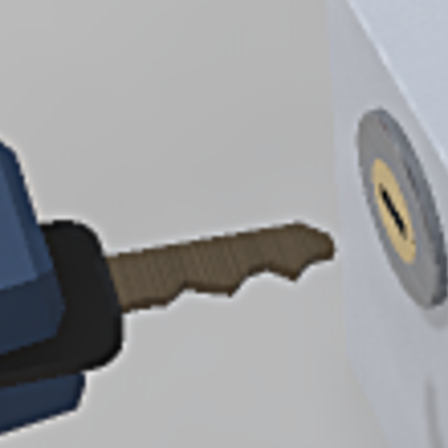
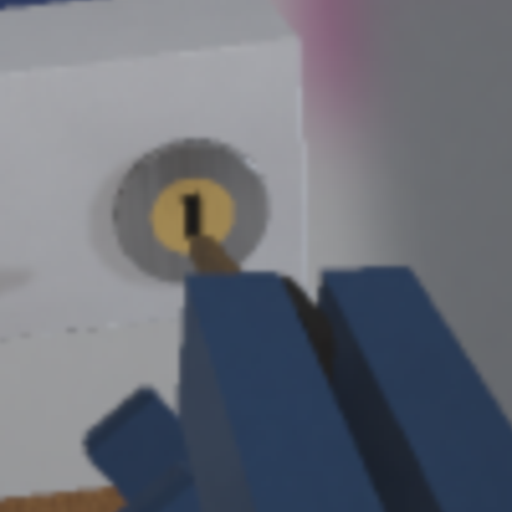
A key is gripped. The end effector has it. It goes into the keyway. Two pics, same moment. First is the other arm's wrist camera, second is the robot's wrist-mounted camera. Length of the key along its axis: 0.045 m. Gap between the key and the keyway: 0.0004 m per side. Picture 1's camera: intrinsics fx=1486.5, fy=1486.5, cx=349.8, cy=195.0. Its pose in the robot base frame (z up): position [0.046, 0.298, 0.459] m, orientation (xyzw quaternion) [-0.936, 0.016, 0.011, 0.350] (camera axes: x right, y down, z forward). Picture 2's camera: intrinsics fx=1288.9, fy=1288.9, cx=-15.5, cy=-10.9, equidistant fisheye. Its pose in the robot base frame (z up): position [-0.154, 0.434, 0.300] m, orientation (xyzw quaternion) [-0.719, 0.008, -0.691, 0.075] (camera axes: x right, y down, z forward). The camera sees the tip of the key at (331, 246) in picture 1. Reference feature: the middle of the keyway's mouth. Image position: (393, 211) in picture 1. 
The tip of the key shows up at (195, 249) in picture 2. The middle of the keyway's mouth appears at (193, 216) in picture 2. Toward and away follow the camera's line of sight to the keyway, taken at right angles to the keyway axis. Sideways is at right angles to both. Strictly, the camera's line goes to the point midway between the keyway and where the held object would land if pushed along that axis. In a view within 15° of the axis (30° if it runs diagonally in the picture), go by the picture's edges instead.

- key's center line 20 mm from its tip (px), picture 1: (170, 276)
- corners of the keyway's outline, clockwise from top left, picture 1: (381, 181), (406, 227), (406, 242), (381, 196)
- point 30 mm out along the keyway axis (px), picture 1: (156, 287)
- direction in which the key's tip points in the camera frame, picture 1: [0.92, -0.16, 0.35]
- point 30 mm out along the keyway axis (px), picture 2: (224, 306)
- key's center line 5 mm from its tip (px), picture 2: (206, 262)
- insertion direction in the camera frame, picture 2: [0.00, -0.25, 0.97]
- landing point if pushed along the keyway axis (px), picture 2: (187, 225)
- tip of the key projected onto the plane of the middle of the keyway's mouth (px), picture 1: (398, 225)
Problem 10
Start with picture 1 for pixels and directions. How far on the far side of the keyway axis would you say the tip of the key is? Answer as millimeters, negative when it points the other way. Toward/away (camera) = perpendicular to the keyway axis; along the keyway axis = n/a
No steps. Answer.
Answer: -0.1
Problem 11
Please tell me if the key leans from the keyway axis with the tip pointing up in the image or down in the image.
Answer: down
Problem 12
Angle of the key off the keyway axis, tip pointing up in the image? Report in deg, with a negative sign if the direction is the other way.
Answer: -7.2
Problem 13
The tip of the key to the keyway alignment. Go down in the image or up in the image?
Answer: up
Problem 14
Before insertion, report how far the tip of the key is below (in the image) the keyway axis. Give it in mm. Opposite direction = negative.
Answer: 1.8
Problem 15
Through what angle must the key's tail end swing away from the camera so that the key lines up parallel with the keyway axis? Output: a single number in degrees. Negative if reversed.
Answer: 8.6
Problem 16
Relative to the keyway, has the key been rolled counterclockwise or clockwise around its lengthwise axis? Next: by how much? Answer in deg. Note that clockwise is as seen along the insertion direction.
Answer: Unclear from this view: somewhere between 31.0° clockwise and 2.0° clockwise. A closer look or another angle would help.
